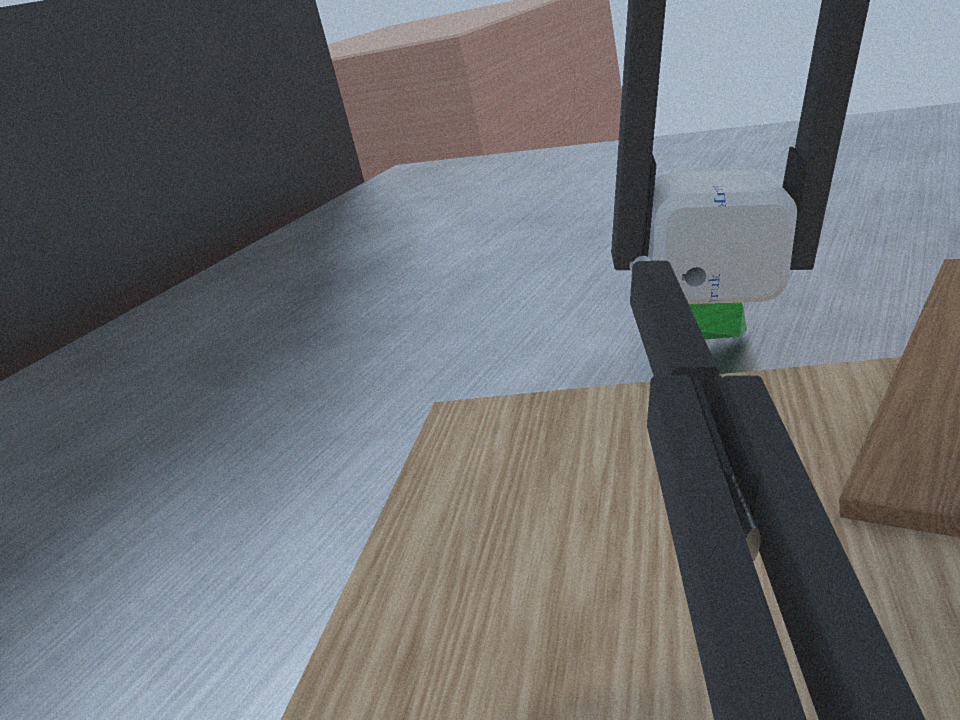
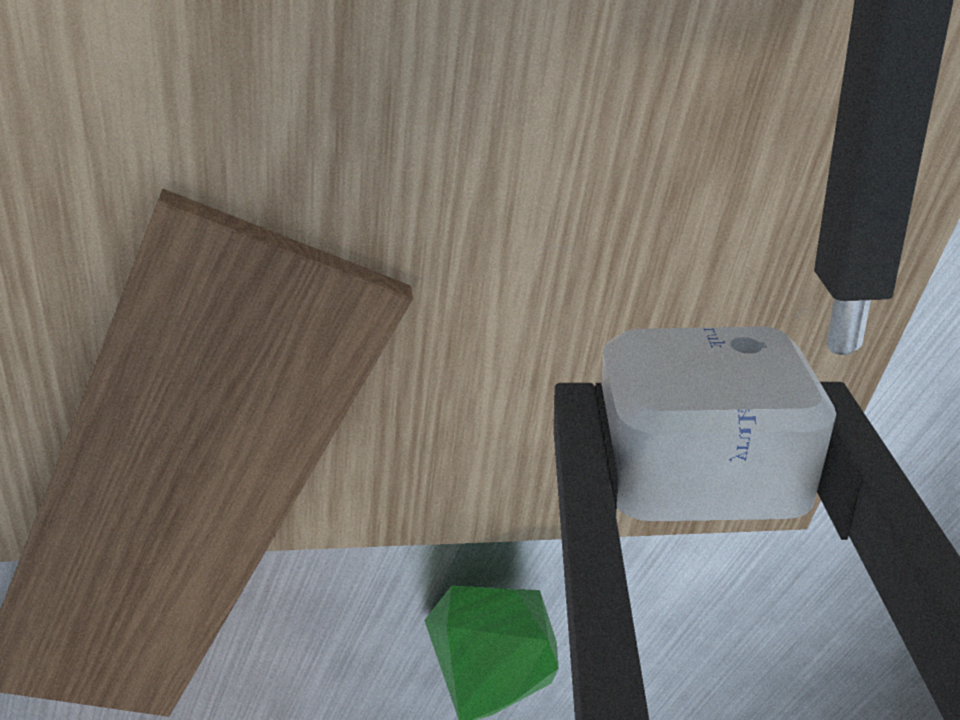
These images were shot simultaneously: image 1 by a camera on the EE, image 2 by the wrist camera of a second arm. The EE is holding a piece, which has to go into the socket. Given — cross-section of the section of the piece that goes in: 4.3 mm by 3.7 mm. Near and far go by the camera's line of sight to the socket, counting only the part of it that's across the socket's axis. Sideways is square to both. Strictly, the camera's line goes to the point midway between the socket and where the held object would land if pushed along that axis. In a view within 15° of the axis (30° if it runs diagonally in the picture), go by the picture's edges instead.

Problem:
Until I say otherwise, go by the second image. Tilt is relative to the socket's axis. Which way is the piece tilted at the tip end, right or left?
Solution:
Right
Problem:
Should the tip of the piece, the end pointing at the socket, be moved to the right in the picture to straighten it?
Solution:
No
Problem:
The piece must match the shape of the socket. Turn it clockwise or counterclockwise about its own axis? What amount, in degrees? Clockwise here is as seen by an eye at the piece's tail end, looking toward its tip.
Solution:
2° counterclockwise
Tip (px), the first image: (641, 263)
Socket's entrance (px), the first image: (695, 276)
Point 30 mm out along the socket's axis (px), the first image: (727, 349)
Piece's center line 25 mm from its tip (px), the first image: (665, 324)
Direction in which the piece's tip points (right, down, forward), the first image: [0.00, -0.51, 0.86]
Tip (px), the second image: (840, 349)
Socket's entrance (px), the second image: (745, 345)
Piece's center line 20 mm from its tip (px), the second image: (866, 200)
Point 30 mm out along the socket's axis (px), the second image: (784, 122)
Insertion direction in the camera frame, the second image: [0.02, 0.84, 0.55]
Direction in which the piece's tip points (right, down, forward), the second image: [0.06, 0.85, 0.52]
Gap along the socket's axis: 1.7 mm
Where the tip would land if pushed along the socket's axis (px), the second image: (837, 360)
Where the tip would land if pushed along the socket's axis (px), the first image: (640, 259)
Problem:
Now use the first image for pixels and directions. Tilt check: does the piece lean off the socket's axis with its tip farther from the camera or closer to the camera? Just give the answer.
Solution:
Closer
